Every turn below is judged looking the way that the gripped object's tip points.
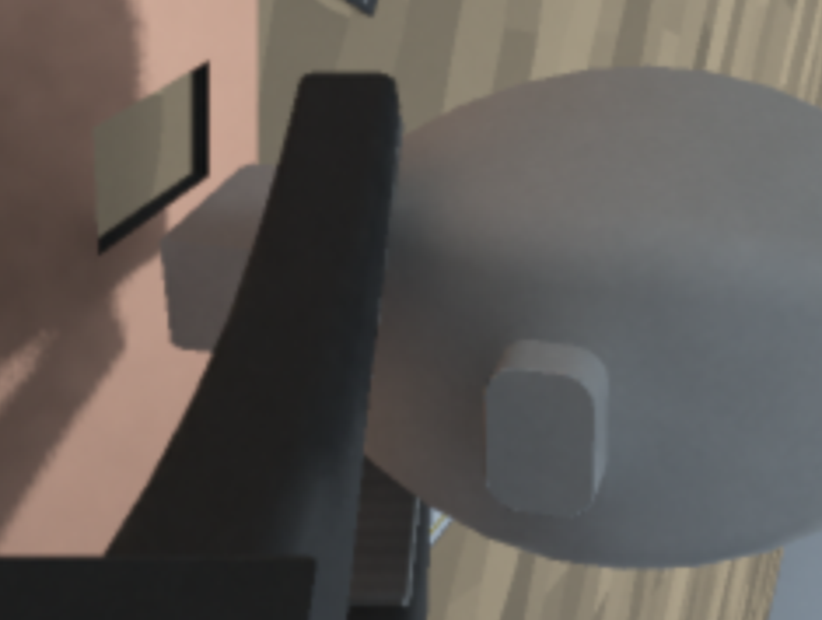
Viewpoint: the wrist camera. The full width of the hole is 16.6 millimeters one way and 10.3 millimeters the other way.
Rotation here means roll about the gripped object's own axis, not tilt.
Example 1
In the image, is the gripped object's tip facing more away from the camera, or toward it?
Away

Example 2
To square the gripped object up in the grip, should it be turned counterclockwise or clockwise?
Counterclockwise
